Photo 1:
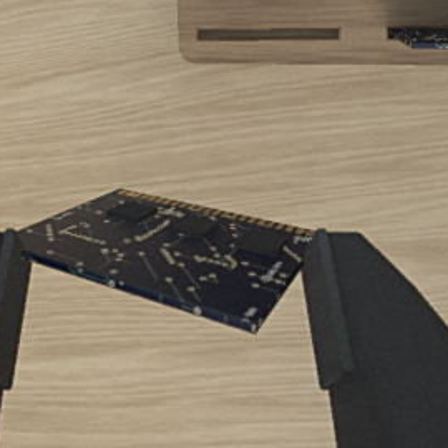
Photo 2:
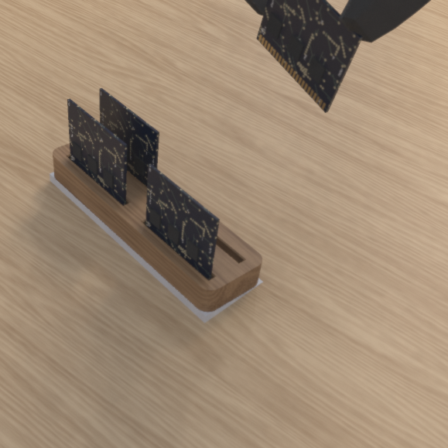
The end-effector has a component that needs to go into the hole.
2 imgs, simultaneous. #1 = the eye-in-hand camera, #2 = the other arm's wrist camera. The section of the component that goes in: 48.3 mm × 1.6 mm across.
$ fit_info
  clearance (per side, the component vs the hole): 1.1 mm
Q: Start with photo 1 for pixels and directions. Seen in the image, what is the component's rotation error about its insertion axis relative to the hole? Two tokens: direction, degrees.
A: clockwise 3

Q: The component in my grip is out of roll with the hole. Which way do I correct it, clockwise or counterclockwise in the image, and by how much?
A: Counterclockwise, by 3°.

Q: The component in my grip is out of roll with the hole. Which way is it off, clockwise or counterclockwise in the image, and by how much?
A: Clockwise, by 3°.

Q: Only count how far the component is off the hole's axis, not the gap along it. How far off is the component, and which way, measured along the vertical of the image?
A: 31 mm toward the bottom

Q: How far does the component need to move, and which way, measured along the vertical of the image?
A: 31 mm toward the top

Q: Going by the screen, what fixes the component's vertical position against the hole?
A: Bring it higher

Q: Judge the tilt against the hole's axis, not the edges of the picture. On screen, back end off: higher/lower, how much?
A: Higher, 7°

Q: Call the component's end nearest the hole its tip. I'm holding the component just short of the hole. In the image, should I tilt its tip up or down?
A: Up

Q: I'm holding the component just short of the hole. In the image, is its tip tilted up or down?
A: Down

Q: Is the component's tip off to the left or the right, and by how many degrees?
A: The right, 15°

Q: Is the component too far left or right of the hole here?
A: left

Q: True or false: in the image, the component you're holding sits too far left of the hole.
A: True
